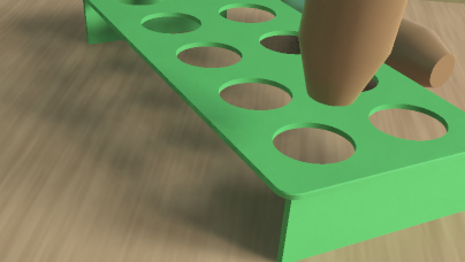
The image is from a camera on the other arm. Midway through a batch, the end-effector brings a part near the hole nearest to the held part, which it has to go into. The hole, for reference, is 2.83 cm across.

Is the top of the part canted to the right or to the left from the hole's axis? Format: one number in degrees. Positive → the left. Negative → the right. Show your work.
Leading end at x=330, y=94
20 mm back along its center line: x=347, y=28
If it were straight, that would be at x=343, y=26
The difference has a component of 5.0 px to the right
At about 3.54 px/mm, that's 5.0 / 3.54 = 1.4 mm
Its top leans asin(1.4 / 20) = 4° that way, so its leading end points to the left
So: -4

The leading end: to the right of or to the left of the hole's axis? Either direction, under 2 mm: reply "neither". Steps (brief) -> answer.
Leading end at x=330, y=94, hole at x=313, y=142
Gap along the axis ≈ 18.9 mm
Pushed straight in, it lands at x=320, y=149
Its miss has a component of 7.9 px to the right
Scale that way ≈ 3.01 px/mm
Offset = 7.9 / 3.01 = 2.6 mm
So: Right

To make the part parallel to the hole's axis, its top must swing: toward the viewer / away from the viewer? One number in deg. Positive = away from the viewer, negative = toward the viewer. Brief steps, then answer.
If it were straight, the part would be seen about 67° from end-on
It's seen about 65° from end-on
Its top leans 67 - 65 = 2° toward the viewer, so its leading end points away from the viewer
So: 2

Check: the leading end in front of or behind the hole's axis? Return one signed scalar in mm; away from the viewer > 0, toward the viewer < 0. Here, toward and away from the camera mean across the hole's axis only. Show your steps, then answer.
Leading end at x=330, y=94, hole at x=313, y=142
Gap along the axis ≈ 18.9 mm
Pushed straight in, it lands at x=320, y=149
Its miss has a component of 6.1 px toward the viewer
Scale that way ≈ 1.46 px/mm
Offset = 6.1 / 1.46 = 4.2 mm
So: -4.2
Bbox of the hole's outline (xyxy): [272, 122, 356, 164]
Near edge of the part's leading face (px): x=328, y=105
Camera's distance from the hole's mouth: 21.1 cm
